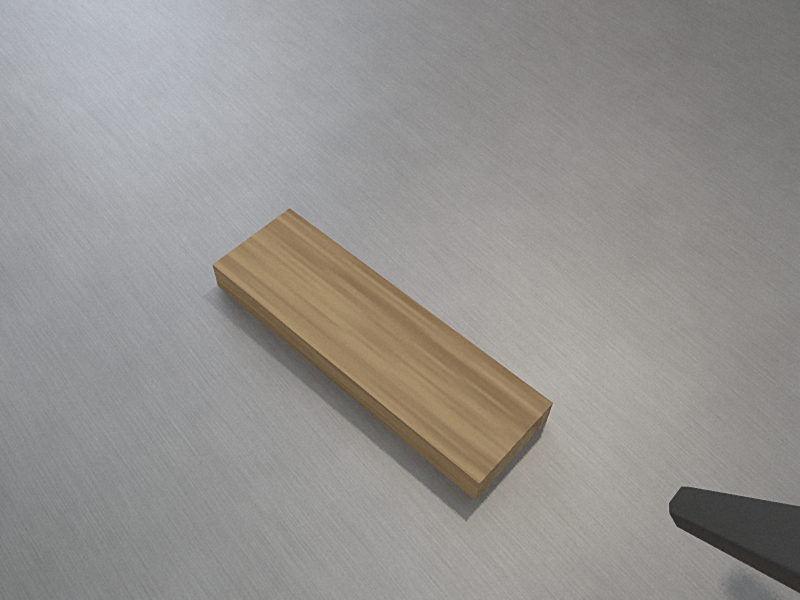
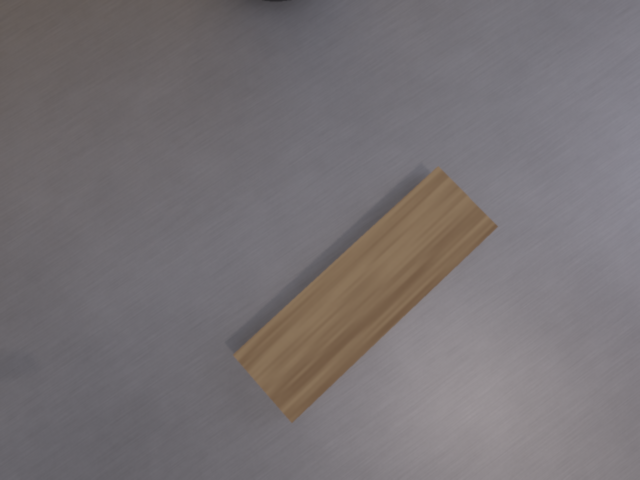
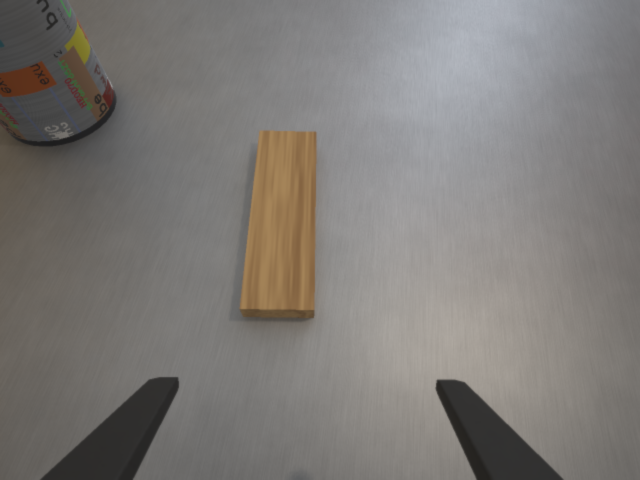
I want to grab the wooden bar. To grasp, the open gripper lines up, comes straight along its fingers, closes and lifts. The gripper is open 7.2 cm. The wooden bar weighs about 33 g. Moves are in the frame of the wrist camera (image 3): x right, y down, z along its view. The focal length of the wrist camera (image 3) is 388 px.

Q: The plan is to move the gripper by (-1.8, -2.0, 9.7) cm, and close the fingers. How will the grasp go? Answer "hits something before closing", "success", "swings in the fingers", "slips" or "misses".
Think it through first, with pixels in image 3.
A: Open fingertips: (211, 278) and (348, 280)
Their height above the table: 0.7 cm
Way in: clear.
The fingers overlap it by 0.9 cm from their tips.
Width at the pads: 3.6 cm
Once gripped, the pads press on it head-on.
Weight: about 33 g
Center of mass: (283, 214)
The pads can hold that.
Answer: success

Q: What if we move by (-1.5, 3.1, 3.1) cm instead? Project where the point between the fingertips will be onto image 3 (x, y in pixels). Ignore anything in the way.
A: (268, 438)

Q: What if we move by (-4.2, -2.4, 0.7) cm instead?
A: (168, 295)

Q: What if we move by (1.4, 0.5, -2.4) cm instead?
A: (368, 447)

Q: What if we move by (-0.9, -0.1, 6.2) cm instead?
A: (291, 328)

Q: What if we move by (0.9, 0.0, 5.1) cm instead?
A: (334, 337)

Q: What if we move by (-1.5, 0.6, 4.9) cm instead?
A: (276, 352)

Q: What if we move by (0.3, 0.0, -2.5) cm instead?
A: (319, 427)
